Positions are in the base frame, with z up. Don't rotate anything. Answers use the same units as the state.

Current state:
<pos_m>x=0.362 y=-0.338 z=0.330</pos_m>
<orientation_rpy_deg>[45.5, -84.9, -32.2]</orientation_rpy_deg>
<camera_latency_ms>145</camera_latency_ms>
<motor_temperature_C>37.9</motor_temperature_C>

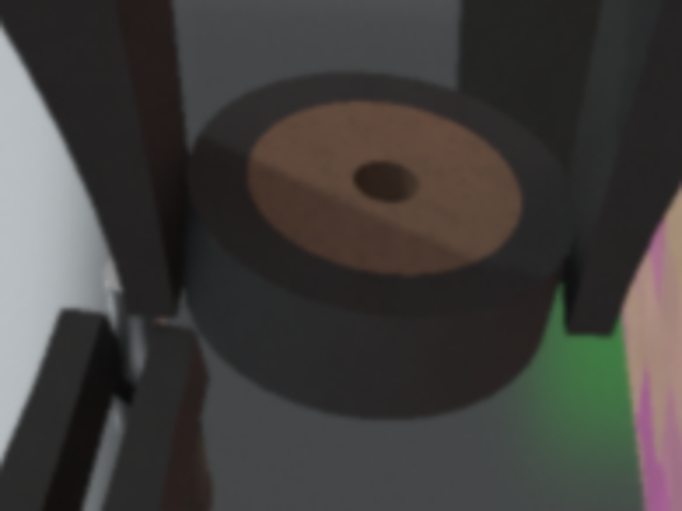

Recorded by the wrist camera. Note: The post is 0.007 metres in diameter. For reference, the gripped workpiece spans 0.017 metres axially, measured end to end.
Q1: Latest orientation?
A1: [45.5, -84.9, -32.2]
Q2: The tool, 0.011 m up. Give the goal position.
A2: x=0.362 y=-0.338 z=0.341
